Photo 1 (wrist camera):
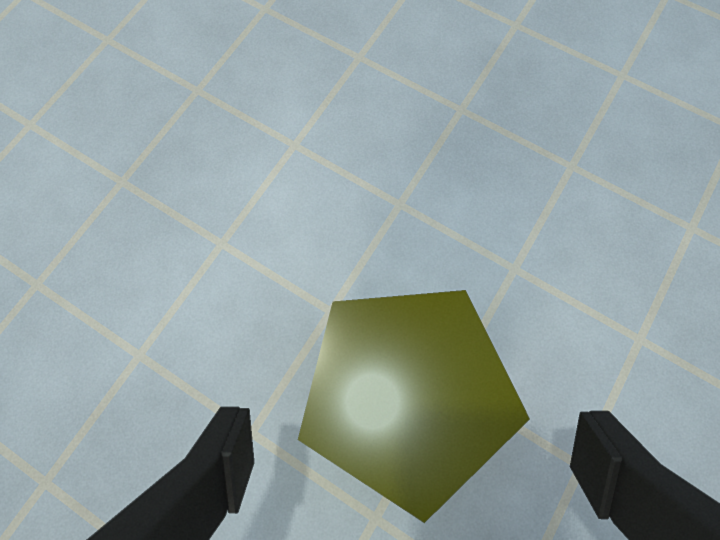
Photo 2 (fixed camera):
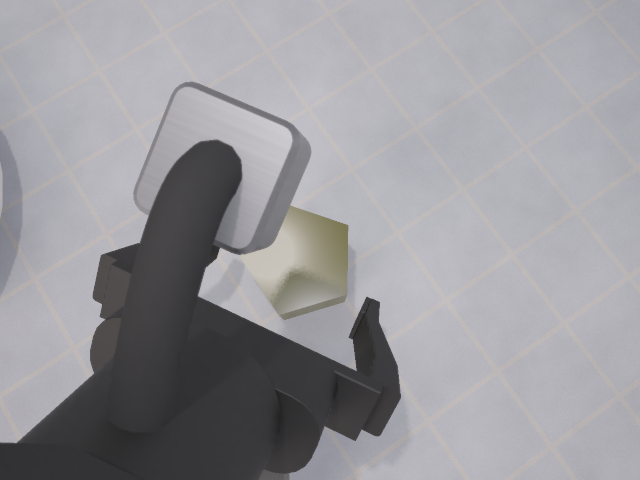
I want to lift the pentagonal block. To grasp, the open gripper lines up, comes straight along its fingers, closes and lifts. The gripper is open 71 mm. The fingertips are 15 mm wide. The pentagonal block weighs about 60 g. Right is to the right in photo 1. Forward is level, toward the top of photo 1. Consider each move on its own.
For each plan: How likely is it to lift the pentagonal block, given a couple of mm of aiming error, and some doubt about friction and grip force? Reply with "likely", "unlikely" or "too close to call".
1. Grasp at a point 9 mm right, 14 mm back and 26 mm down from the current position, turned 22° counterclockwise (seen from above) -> unlikely
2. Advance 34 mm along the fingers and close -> likely
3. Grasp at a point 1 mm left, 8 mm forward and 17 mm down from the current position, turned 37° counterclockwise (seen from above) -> likely
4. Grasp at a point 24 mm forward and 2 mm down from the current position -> too close to call
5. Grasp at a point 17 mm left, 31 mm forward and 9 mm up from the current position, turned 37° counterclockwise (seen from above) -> unlikely
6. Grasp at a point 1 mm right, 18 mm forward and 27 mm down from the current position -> likely
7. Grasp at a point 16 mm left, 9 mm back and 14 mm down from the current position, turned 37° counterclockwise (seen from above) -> unlikely
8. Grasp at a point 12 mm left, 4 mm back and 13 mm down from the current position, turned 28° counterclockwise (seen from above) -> unlikely
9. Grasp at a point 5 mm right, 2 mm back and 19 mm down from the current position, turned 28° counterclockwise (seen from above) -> likely
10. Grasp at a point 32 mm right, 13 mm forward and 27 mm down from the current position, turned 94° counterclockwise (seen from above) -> unlikely
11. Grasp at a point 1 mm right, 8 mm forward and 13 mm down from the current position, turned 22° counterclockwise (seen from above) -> likely
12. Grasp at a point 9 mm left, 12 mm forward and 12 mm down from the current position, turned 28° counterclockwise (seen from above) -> likely
